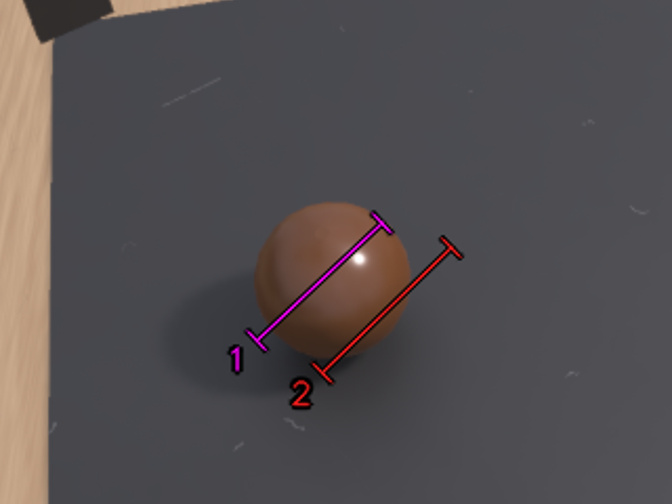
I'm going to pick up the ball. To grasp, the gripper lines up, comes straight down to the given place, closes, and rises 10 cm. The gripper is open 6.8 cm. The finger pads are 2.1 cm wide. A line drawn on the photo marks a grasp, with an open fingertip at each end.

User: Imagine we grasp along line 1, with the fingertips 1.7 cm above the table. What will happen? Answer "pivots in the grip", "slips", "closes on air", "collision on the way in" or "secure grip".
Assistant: secure grip
